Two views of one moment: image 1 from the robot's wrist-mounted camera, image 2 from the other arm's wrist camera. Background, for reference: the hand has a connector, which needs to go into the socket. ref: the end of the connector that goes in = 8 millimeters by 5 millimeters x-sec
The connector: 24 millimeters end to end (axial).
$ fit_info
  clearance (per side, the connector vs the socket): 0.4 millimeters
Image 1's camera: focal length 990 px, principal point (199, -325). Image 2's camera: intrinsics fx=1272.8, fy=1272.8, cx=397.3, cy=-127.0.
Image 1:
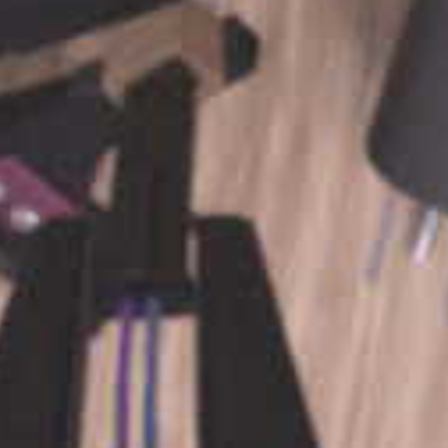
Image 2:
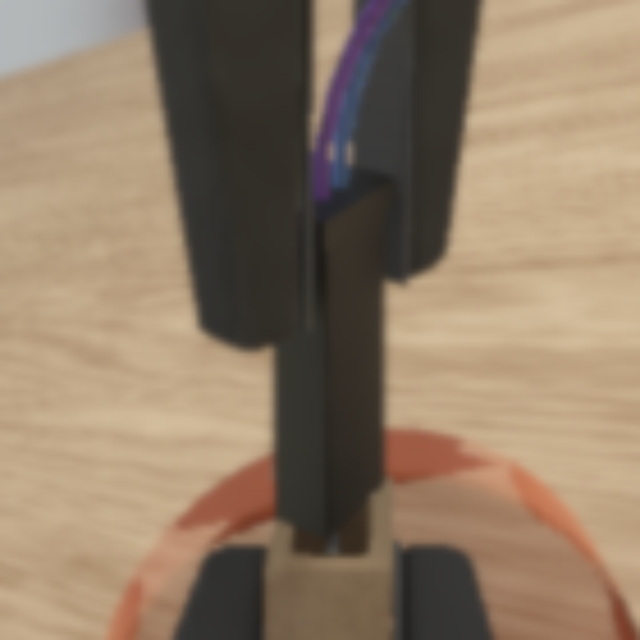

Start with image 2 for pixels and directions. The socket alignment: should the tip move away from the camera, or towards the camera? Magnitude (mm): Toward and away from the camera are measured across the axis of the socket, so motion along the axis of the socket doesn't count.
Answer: 0.0 mm
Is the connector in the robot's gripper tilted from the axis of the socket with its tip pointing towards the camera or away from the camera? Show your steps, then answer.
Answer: If it were straight, the connector would be seen about 60° from end-on
It's seen about 55° from end-on
Its tail end leans 60 - 55 = 5° towards the camera, so its tip points away from the camera
Answer: Away
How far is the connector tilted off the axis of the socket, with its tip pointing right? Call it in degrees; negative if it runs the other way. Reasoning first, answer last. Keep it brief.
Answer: Tip at (330, 502)
20 mm back along its center line: (330, 243)
If it were straight, that would be at (330, 235)
The difference has a component of 0.9 px left
At about 14.01 px/mm, that's 0.9 / 14.01 = 0.1 mm
Its tail end leans asin(0.1 / 20) = 0° that way
Answer: 0
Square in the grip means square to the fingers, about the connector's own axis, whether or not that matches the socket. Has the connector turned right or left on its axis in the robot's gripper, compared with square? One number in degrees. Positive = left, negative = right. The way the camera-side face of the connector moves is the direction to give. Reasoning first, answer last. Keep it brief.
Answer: Across its tip, its midline runs from (302, 491) to (359, 513)
Square in the fingers, that would run from (305, 488) to (356, 516)
So it's rolled about 9° right
Answer: -9
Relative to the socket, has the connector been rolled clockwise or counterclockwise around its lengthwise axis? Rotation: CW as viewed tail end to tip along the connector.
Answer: Clockwise
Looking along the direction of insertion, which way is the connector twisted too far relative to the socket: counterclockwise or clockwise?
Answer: clockwise
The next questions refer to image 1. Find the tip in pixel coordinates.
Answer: (161, 95)
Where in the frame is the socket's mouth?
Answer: (163, 87)
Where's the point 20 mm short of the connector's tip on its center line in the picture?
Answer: (145, 261)
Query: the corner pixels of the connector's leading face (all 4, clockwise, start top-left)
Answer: (124, 82), (192, 77), (199, 108), (132, 113)
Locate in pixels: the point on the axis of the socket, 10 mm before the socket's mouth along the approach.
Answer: (160, 158)
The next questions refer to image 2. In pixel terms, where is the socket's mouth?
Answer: (333, 520)
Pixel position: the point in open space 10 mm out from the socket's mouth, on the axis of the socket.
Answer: (333, 388)
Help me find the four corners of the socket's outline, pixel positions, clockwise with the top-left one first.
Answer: (299, 487), (374, 487), (370, 557), (288, 556)
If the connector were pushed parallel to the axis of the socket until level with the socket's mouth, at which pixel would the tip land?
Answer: (330, 520)
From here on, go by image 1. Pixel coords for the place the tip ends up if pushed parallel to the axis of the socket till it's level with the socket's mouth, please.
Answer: (162, 86)
